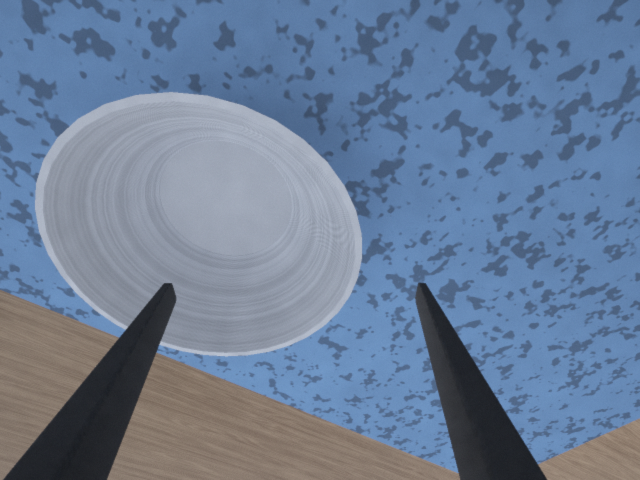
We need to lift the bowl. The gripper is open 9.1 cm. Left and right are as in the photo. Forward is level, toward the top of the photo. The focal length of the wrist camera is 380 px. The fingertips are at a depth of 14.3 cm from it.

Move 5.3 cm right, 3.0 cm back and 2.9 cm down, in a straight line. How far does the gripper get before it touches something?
All the way

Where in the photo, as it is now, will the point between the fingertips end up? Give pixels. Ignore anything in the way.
[410, 295]

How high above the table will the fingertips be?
8.3 cm
